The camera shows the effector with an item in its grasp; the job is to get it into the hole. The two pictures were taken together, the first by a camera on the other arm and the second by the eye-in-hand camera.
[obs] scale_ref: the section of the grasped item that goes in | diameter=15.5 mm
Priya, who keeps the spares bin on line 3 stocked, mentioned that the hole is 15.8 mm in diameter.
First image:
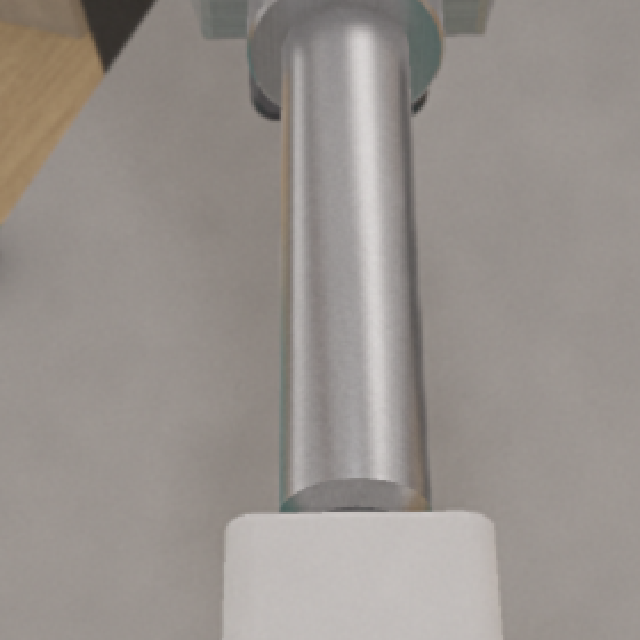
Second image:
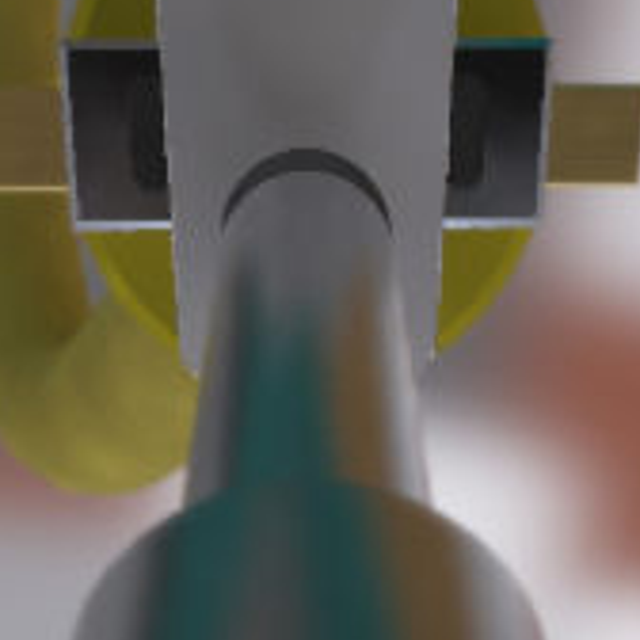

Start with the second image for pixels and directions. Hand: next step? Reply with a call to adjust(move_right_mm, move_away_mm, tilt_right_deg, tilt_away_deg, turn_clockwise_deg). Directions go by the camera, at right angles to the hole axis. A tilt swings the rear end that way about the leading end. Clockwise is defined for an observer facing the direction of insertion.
adjust(0.0, 0.0, 0, 0, 0)
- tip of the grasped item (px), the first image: [355, 536]
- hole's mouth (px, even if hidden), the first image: [356, 577]
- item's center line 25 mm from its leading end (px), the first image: [351, 334]
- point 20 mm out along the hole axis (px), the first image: [353, 407]
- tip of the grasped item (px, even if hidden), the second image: [306, 259]
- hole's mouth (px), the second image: [306, 243]
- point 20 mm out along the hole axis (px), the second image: [306, 323]
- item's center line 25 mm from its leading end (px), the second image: [306, 369]
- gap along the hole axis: 4.6 mm
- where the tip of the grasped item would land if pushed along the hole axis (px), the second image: [306, 243]
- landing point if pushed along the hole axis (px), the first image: [356, 577]
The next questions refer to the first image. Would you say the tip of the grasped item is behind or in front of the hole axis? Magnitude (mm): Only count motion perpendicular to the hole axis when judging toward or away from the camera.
0.0 mm
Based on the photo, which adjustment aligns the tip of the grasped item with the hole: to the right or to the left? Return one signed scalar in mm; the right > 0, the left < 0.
0.0
